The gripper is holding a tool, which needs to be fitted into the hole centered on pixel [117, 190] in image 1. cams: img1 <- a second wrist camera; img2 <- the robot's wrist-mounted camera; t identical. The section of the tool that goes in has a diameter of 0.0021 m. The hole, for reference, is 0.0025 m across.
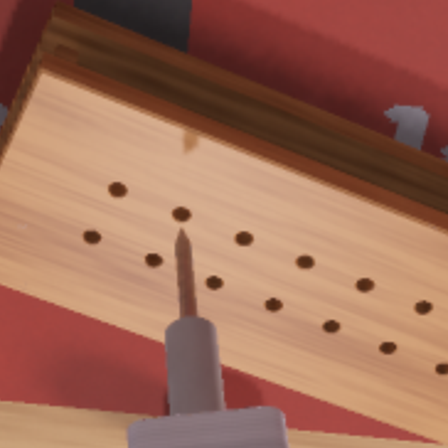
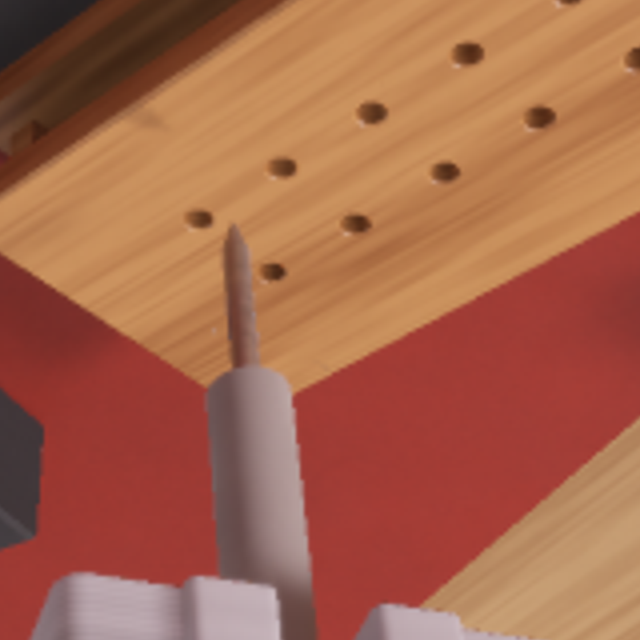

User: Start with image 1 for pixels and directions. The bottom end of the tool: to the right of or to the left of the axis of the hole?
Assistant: right
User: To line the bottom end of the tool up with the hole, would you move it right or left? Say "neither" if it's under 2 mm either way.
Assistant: left
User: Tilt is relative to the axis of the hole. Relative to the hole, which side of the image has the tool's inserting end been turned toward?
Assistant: Left
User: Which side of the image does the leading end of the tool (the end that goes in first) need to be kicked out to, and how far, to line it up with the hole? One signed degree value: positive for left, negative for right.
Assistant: -7°
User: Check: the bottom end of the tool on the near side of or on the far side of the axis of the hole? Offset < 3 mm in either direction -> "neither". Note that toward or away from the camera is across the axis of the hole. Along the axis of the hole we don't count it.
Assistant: neither
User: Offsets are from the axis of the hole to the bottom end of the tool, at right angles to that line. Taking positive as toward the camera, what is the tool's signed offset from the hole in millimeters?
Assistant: +1.7 mm
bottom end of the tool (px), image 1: (181, 228)
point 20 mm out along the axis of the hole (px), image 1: (101, 296)
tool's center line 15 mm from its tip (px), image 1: (188, 313)
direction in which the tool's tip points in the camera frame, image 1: [-0.02, -0.75, 0.67]
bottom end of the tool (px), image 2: (232, 223)
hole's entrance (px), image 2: (197, 220)
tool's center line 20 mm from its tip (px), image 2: (250, 411)
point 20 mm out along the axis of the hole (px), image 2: (194, 413)
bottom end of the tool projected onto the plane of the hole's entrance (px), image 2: (233, 150)
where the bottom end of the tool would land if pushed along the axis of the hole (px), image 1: (185, 188)
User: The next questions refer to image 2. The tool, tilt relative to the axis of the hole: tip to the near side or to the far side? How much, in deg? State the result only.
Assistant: 6° to the far side
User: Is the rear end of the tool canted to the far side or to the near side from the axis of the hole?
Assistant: near side
